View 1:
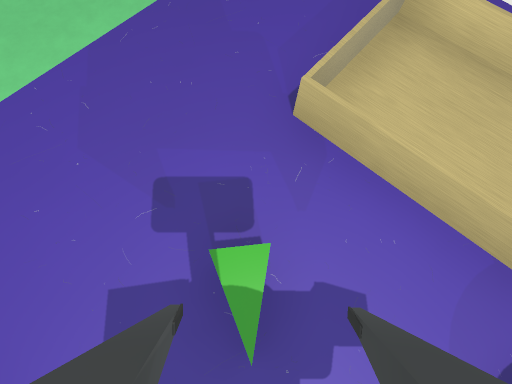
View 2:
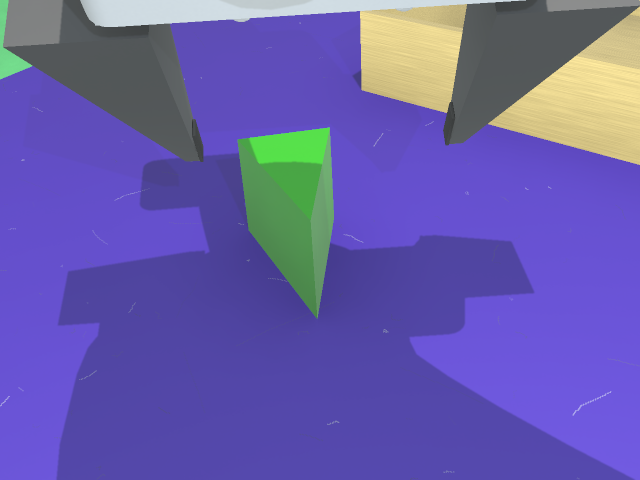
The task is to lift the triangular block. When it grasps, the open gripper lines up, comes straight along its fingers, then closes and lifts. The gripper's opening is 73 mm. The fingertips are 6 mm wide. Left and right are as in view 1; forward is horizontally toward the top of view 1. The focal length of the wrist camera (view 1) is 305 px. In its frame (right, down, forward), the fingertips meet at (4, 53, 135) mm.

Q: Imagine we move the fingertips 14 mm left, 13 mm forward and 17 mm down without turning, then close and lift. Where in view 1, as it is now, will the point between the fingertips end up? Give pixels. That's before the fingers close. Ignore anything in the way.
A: (235, 283)

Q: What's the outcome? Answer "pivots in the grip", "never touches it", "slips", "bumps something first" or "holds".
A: holds

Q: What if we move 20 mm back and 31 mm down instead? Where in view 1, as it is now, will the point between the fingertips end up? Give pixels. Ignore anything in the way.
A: (262, 353)

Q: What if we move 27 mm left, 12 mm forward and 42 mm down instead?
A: (214, 289)

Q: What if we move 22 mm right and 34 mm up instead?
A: (335, 309)
